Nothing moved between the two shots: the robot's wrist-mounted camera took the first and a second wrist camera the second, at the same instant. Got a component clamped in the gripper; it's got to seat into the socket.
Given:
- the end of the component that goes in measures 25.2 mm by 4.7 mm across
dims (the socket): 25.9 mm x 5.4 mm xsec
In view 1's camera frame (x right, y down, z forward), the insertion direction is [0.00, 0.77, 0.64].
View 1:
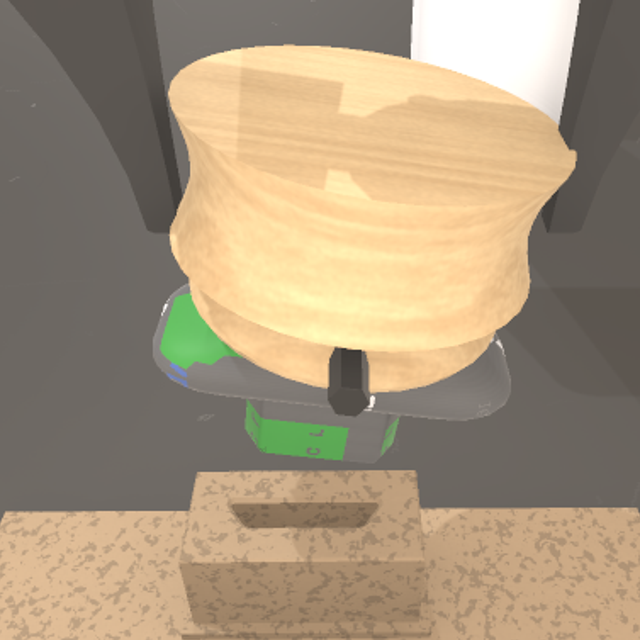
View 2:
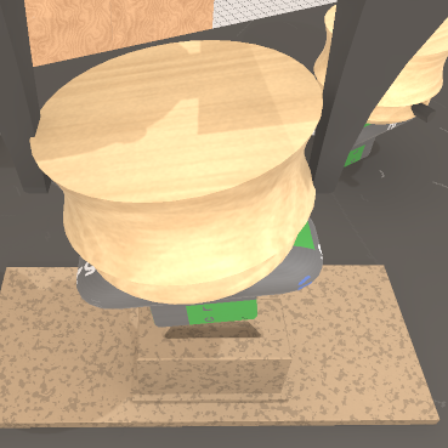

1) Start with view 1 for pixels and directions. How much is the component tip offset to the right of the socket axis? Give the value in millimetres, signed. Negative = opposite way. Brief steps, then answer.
Tip at (318, 448), socket at (304, 512)
Gap along the axis ≈ 11.3 mm
Pushed straight in, it lands at (320, 492)
Its miss has a component of 16.7 px to the right
Scale that way ≈ 5.69 px/mm
Offset = 16.7 / 5.69 = 2.9 mm
=> 2.9
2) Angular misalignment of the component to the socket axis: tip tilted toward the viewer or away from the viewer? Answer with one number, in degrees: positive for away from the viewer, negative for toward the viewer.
1
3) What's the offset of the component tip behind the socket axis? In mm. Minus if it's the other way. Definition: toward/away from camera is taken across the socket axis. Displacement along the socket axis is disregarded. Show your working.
View 1: tip at (318, 448), socket at (304, 512)
View 2: tip at (205, 316), socket at (212, 327)
Let g be the gap along the axis, d the offset away from view 1's camera, and s the offset to the right in view 1
s ≈ 2.9 mm
In view 1 it looks 10.3 mm out along the axis: 0.63 g + 0.77 d - 0.01 s = 10.3
In view 2 it looks 2.7 mm out along the axis: 0.58 g - 0.79 d - 0.18 s = 2.7
Solving: g = 11.3 mm, d = 4.2 mm
=> 4.2
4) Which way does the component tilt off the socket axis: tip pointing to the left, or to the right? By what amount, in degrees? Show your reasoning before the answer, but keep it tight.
Tip at (318, 448)
50 mm back along its center line: (365, 173)
If it were straight, that would be at (306, 169)
The difference has a component of 59.1 px to the right
At about 7.95 px/mm, that's 59.1 / 7.95 = 7.4 mm
Its top leans asin(7.4 / 50) = 9° that way, so its tip points to the left
=> 9° left
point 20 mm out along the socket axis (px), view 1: (299, 429)
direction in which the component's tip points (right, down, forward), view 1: [-0.15, 0.76, 0.63]
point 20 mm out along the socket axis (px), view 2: (217, 279)
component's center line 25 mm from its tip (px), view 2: (194, 246)
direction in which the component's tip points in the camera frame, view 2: [0.15, 0.63, 0.76]
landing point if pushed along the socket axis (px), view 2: (203, 341)
